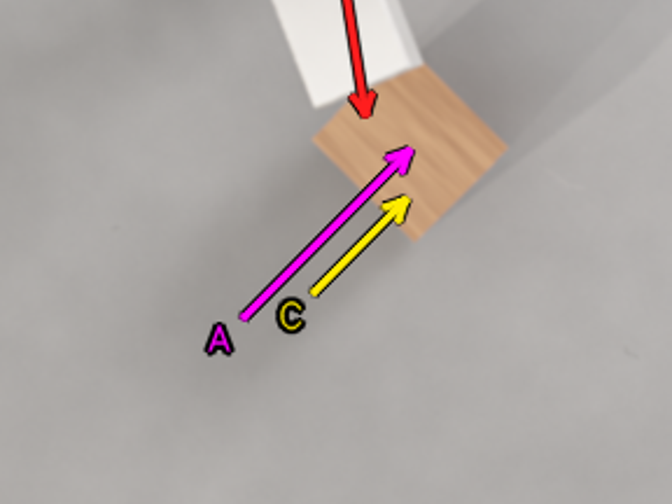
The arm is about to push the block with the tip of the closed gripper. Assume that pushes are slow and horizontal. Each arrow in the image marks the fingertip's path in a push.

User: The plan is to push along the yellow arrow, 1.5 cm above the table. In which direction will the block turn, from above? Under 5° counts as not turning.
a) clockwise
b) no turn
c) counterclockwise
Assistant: c
